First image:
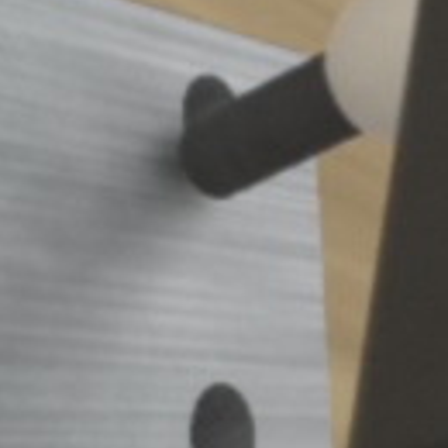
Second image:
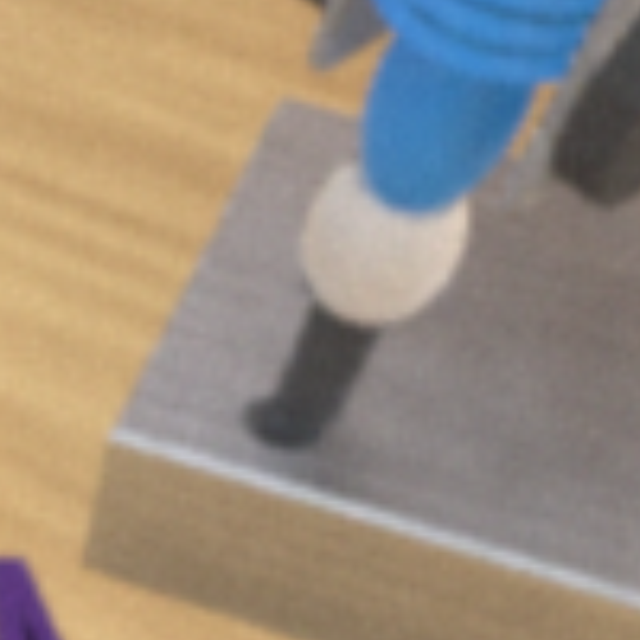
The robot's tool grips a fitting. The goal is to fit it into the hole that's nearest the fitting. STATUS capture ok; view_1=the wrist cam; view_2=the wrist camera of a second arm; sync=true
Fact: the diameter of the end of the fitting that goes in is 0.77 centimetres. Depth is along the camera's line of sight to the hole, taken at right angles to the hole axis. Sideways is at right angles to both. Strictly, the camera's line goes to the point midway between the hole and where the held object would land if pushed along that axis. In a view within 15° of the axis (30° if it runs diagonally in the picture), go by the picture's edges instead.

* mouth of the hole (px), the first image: [213, 121]
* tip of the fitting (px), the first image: [209, 159]
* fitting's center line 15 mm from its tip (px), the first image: [333, 96]
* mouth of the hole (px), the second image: [281, 423]
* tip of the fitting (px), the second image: [307, 401]
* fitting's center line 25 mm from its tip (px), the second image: [382, 239]
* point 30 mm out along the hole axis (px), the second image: [354, 188]
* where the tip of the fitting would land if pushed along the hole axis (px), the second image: [305, 406]
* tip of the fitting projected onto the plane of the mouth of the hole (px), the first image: [202, 161]
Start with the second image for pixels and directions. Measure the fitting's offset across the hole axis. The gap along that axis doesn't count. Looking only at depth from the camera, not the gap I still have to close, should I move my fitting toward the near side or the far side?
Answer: Toward the near side.
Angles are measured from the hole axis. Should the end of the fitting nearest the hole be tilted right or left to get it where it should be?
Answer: right
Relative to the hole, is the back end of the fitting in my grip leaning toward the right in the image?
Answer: Yes
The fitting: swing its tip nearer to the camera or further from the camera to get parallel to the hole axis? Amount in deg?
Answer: 9° nearer
